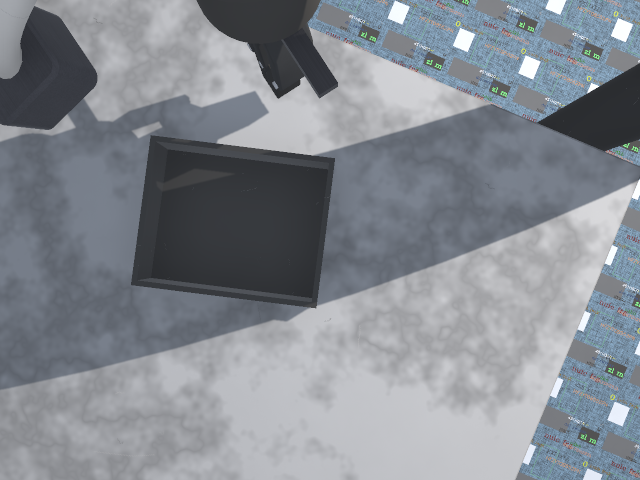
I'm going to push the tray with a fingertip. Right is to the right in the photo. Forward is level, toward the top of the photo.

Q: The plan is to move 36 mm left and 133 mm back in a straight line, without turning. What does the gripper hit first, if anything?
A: Nothing
